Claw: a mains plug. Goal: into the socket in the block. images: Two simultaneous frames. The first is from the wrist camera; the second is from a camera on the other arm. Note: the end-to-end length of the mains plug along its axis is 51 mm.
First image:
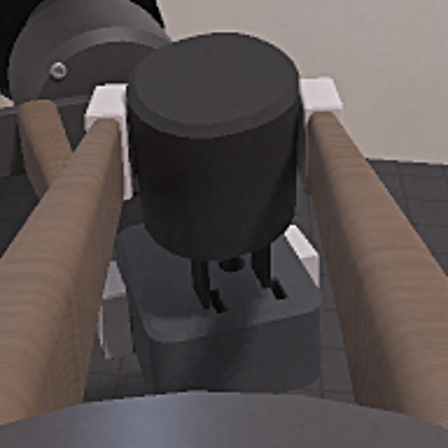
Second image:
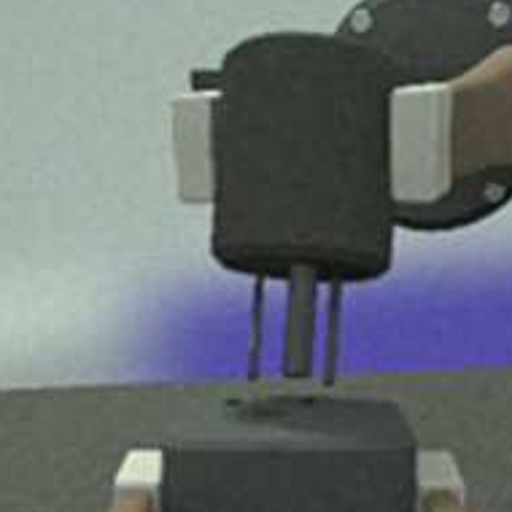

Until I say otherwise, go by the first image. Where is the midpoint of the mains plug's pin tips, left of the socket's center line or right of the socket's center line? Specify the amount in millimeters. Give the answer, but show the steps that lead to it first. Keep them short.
Tip at (222, 269), socket at (239, 279)
Gap along the axis ≈ 4.2 mm
Pushed straight in, it lands at (222, 286)
Its miss has a component of 16.9 px left
Scale that way ≈ 4.83 px/mm
Offset = 16.9 / 4.83 = 3.5 mm
Final answer: Left, 3.5 mm
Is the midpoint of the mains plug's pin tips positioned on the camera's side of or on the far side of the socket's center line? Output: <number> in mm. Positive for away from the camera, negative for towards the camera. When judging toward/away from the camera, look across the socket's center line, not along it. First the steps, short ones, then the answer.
The first image: tip at (222, 269), socket at (239, 279)
The second image: tip at (293, 380), socket at (269, 407)
Let g be the gap along the axis, d the offset away from the first image's camera, and s the offset to the right in the first image
s ≈ -3.5 mm
In the first image it looks 2.1 mm out along the axis: 0.79 g + 0.62 d + 0.01 s = 2.1
In the second image it looks 4.2 mm out along the axis: 0.99 g - 0.16 d + 0.05 s = 4.2
Solving: g = 4.1 mm, d = -1.8 mm
Final answer: -1.8
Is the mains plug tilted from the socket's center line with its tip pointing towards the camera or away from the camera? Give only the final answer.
Away
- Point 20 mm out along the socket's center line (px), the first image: (237, 199)
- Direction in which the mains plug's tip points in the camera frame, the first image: [0.02, 0.74, 0.67]
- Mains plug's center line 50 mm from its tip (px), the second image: (313, 67)
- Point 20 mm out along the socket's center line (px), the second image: (268, 281)
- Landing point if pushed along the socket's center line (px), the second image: (293, 406)
